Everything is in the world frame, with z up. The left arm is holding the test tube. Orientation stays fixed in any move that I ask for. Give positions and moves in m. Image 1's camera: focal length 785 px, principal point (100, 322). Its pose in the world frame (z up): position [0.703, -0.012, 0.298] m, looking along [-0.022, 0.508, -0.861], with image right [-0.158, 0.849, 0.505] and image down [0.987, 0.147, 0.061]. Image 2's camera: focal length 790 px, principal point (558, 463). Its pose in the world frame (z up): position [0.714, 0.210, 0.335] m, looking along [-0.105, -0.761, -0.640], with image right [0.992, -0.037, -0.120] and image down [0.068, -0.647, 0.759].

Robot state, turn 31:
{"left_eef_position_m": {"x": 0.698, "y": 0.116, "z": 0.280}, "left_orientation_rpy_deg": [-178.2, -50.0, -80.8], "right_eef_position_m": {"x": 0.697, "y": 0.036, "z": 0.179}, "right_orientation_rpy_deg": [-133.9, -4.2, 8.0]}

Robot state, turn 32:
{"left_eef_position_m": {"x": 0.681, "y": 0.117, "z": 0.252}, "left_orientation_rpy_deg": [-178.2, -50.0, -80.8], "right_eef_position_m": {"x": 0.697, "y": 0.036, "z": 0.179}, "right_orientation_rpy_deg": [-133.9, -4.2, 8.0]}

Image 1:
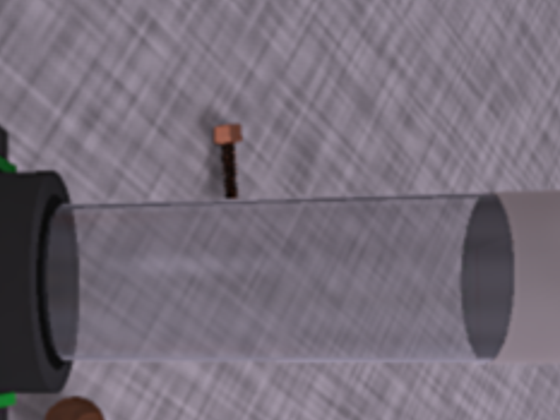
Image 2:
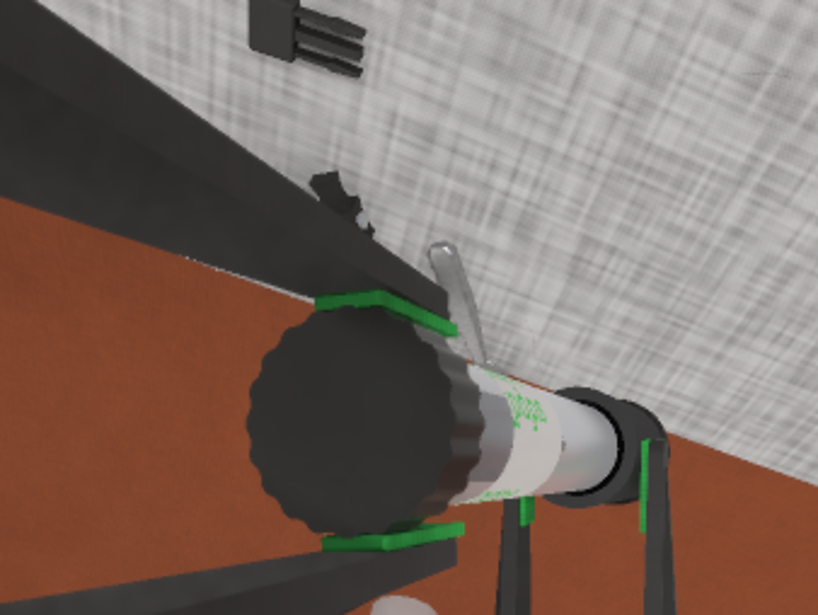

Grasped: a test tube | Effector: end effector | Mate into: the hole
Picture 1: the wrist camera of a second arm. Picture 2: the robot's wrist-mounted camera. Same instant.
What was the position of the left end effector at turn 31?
{"x": 0.698, "y": 0.116, "z": 0.280}

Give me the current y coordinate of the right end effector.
0.036

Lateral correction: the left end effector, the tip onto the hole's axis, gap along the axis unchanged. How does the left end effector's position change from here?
{"x": 0.000, "y": 0.000, "z": 0.000}
